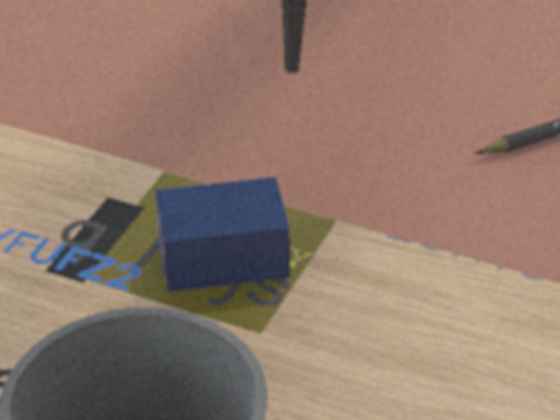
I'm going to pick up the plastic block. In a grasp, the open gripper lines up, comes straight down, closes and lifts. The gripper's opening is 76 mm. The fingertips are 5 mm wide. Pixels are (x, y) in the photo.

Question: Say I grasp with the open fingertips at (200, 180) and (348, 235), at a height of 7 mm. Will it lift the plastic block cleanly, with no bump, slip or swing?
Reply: No.
